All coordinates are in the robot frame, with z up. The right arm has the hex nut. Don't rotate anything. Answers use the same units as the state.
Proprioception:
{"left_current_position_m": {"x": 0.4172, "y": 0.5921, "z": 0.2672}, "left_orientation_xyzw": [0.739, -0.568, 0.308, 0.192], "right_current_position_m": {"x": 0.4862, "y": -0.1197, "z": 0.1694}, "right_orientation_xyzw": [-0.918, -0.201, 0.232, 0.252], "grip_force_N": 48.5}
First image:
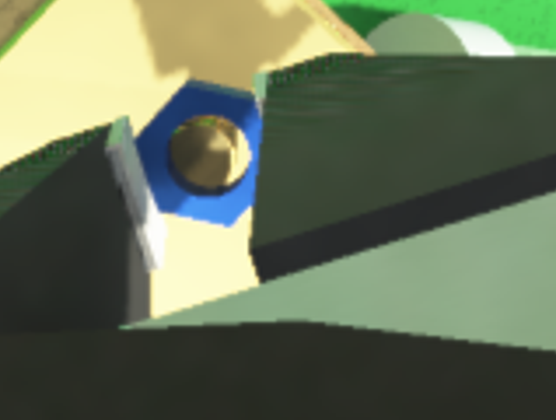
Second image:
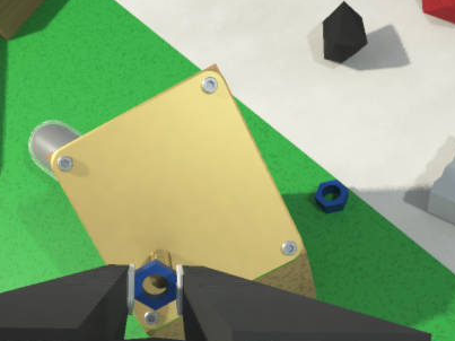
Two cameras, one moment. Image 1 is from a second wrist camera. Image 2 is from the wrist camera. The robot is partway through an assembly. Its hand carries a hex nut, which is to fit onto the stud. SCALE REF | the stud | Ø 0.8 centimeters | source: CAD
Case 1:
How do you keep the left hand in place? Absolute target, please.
{"x": 0.4172, "y": 0.5921, "z": 0.2672}
